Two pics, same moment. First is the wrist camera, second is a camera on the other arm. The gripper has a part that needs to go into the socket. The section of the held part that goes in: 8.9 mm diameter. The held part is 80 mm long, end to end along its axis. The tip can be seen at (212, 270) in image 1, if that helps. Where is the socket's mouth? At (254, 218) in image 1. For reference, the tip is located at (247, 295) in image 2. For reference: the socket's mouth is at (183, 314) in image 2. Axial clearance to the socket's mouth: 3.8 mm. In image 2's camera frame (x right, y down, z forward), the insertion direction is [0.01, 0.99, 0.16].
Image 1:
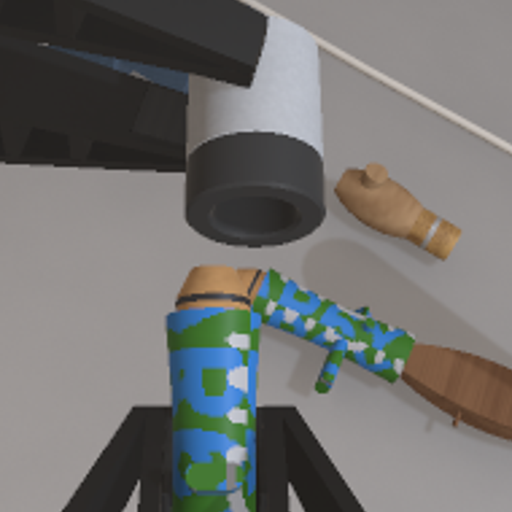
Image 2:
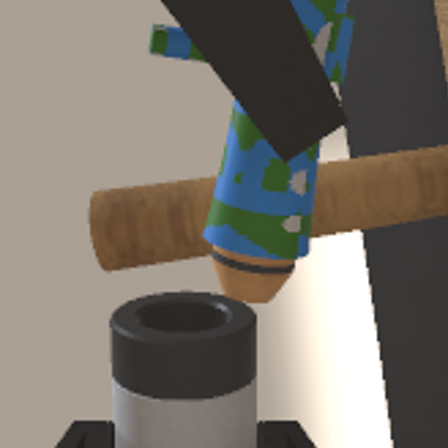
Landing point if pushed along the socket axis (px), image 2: (247, 327)
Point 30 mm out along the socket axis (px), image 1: (255, 468)
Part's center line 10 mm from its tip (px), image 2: (262, 206)
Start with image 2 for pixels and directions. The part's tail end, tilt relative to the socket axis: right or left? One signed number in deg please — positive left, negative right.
-10
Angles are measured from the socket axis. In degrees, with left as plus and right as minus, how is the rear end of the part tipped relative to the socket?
-10°
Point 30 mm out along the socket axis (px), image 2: (179, 49)
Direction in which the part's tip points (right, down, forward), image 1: [-0.01, -0.91, 0.42]
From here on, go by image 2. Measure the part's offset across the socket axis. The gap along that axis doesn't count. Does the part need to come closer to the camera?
No.
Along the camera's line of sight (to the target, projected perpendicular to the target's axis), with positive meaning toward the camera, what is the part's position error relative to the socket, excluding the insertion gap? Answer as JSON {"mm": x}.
{"mm": 4.3}
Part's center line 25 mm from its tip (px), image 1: (214, 476)
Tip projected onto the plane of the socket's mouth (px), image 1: (213, 242)
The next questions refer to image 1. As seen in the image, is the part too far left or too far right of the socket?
Too far left
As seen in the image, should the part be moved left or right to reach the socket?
Right
